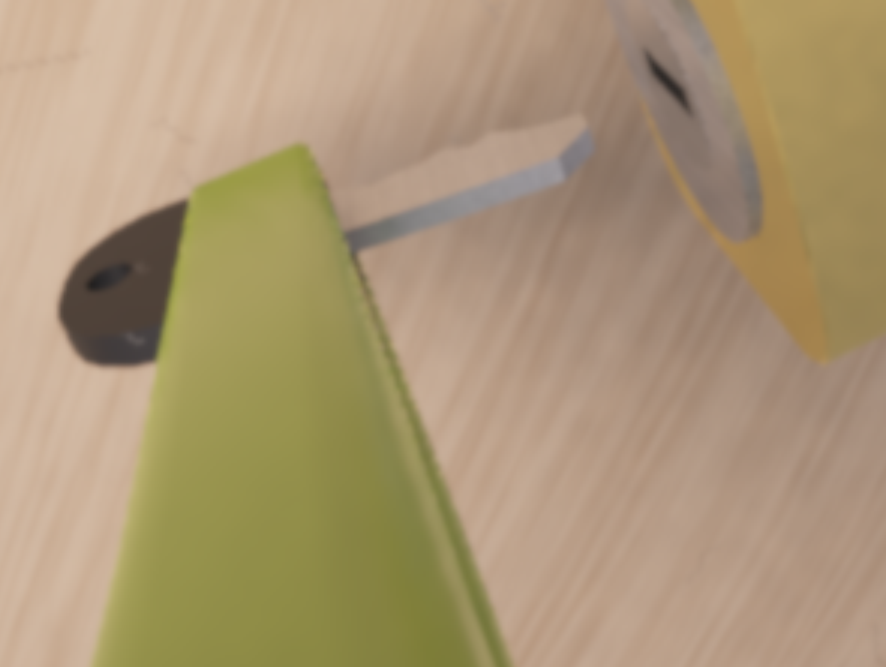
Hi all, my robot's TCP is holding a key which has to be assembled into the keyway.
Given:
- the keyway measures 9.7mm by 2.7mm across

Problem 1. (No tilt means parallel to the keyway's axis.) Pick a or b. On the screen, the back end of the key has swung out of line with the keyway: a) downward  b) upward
b
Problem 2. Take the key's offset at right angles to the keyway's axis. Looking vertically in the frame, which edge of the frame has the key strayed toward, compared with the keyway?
The bottom edge
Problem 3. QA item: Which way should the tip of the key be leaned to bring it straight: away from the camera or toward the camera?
The tip should be leaned 4° away from the camera.
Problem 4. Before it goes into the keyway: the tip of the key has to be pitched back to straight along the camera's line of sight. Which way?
Away from the lens
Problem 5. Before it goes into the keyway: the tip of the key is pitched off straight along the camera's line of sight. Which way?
Toward the lens
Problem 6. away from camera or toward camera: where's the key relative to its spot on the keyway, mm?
toward camera, 2.0 mm
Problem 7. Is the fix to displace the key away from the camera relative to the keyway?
Yes
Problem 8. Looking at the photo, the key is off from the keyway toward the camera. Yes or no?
Yes
